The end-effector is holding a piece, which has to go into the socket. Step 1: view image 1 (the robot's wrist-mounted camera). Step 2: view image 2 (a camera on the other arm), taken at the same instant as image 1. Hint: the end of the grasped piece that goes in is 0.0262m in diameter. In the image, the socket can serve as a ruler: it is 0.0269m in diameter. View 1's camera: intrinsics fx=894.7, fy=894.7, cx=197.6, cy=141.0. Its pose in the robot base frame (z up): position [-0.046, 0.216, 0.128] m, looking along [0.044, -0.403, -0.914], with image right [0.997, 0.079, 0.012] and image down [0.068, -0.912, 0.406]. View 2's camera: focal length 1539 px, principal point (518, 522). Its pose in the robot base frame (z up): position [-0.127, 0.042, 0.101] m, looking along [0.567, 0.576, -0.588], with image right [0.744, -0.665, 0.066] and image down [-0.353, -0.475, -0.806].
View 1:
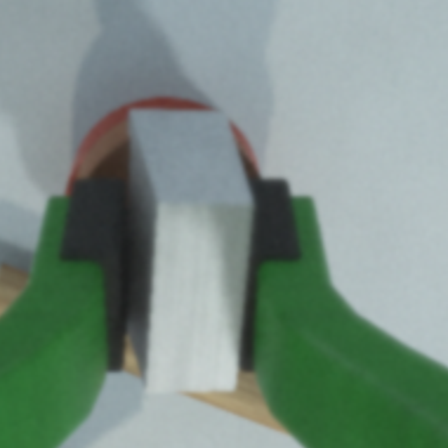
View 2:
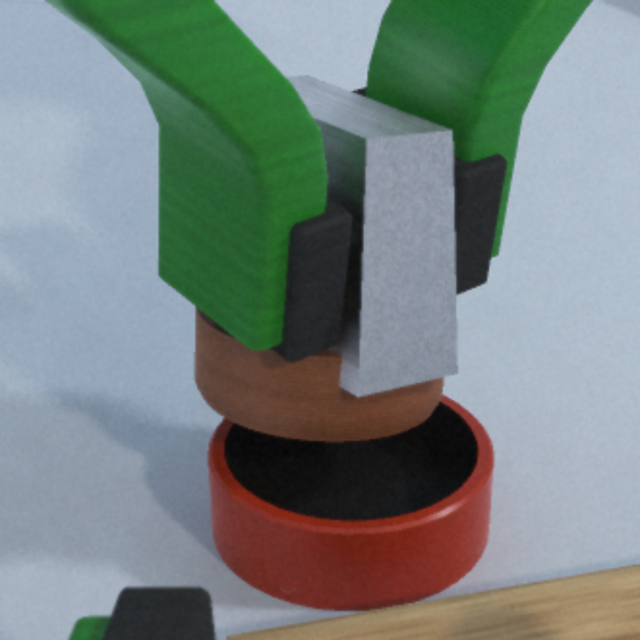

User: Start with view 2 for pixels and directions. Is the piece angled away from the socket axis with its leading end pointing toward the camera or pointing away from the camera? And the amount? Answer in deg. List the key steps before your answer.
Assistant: Leading end at (319, 392)
30 mm back along its center line: (334, 109)
If it were straight, that would be at (316, 122)
The difference has a component of 17.5 px away from the camera
At about 3.94 px/mm, that's 17.5 / 3.94 = 4.4 mm
Its rear end leans asin(4.4 / 30) = 8° that way, so its leading end points toward the camera
Final answer: 8 degrees toward
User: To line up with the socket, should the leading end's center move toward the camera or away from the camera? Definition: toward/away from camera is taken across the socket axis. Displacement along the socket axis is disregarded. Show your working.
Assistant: View 2: leading end at (319, 392), socket at (352, 446)
View 1: leading end at (165, 194), socket at (164, 216)
Let g be the gap along the axis, d the offset away from view 2's camera, and s the offset to the right in view 2
s ≈ -3.5 mm
In view 2 it looks 5.7 mm out along the axis: 0.83 g + 0.55 d + 0.01 s = 5.7
In view 1 it looks -3.1 mm out along the axis: 0.48 g - 0.69 d + 0.53 s = -3.1
Solving: g = 3.9 mm, d = 4.5 mm
Final answer: toward
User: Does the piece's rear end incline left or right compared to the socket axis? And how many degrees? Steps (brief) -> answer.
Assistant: Leading end at (319, 392)
30 mm back along its center line: (334, 109)
If it were straight, that would be at (316, 122)
The difference has a component of 18.6 px right
At about 10.44 px/mm, that's 18.6 / 10.44 = 1.8 mm
Its rear end leans asin(1.8 / 30) = 3° that way, so its leading end points left
Final answer: 3 degrees right
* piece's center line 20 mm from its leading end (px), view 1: (185, 258)
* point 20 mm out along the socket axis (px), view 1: (160, 291)
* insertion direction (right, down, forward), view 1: [-0.01, -0.41, 0.91]
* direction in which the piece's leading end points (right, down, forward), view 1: [-0.15, -0.33, 0.93]
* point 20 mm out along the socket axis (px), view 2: (352, 276)
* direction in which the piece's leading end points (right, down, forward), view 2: [-0.11, 0.88, 0.46]
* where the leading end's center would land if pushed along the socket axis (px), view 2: (319, 423)
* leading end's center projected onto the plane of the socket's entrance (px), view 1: (165, 182)
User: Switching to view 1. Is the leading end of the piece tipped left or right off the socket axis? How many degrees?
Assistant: 8 degrees left
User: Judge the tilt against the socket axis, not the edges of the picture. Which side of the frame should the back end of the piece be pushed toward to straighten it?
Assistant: Left
